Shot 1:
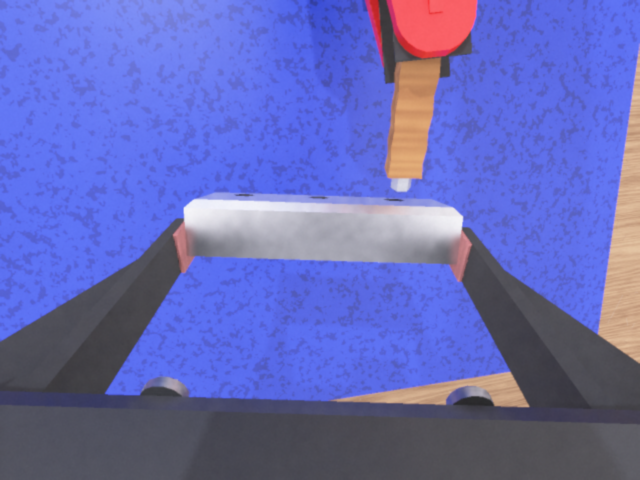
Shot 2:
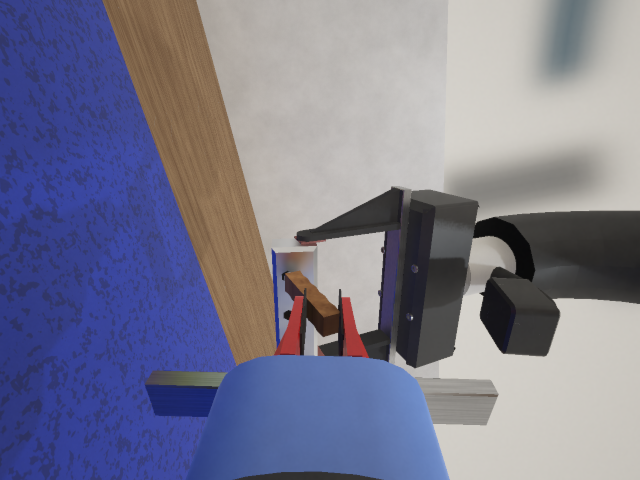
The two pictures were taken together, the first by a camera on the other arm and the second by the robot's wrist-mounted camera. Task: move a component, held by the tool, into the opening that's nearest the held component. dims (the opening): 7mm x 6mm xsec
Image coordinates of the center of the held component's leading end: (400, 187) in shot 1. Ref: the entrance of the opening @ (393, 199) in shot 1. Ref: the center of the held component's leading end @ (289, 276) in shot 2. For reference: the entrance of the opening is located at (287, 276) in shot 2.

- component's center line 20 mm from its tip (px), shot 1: (409, 123)
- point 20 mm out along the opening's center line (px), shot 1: (398, 135)
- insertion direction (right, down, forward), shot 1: [-0.03, 0.97, 0.22]
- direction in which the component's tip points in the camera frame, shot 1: [-0.01, 0.84, 0.54]
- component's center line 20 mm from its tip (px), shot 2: (304, 294)
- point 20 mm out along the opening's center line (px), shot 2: (288, 294)
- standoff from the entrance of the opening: 4 mm
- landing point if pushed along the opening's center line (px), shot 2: (288, 273)
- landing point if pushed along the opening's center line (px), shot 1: (399, 200)
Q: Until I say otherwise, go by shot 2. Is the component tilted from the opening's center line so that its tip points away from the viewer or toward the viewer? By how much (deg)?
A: 2 deg toward
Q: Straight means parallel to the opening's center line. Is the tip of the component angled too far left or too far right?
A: Too far left
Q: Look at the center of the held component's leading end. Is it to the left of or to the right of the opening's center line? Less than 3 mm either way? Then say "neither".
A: neither
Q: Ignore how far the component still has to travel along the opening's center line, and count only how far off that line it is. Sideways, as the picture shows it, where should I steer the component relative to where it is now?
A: Further left
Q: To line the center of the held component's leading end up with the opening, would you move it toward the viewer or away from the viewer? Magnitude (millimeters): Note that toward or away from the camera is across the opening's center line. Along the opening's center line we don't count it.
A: 2 mm away
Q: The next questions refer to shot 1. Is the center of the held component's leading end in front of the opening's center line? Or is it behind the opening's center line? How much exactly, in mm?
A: 0 mm
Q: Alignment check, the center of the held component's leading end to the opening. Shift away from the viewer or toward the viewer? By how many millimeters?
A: 0 mm
